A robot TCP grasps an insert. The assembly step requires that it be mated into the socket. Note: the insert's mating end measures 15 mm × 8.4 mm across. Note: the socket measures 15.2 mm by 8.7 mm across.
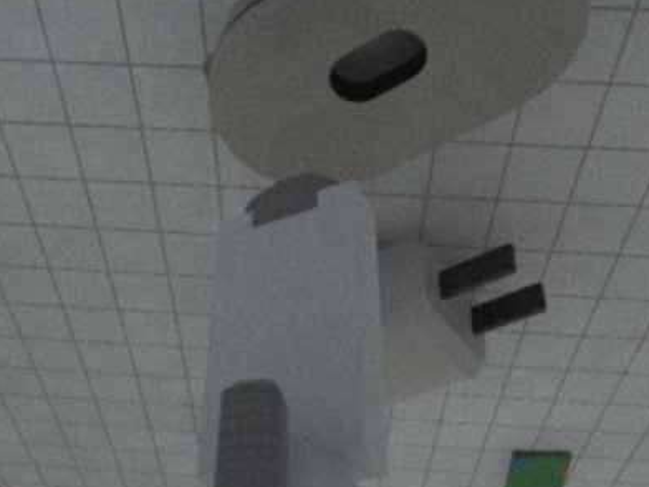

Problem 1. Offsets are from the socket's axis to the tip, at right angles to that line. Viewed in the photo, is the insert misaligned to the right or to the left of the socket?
Left
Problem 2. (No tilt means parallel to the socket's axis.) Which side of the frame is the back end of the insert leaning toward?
Right
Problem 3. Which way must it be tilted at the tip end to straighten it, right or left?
right
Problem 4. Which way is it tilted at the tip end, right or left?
left
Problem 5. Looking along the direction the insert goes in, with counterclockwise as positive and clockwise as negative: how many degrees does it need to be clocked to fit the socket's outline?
12°
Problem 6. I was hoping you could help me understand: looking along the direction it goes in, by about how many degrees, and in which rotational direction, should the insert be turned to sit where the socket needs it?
12° counterclockwise
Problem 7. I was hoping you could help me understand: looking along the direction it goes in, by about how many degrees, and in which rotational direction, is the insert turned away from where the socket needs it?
12° clockwise
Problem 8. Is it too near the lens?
No
